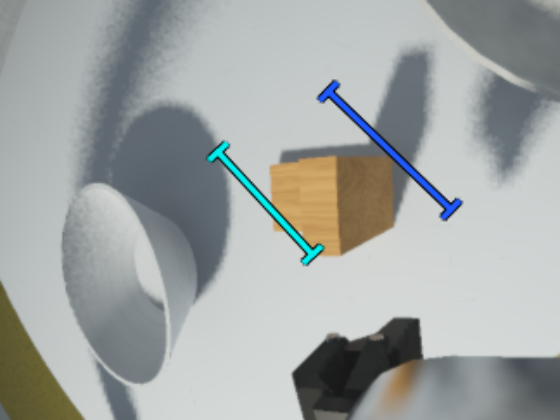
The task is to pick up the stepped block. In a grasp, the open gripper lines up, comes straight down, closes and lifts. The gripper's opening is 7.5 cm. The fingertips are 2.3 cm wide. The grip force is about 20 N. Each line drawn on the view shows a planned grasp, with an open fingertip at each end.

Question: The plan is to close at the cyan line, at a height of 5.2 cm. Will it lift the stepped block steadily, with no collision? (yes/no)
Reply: no
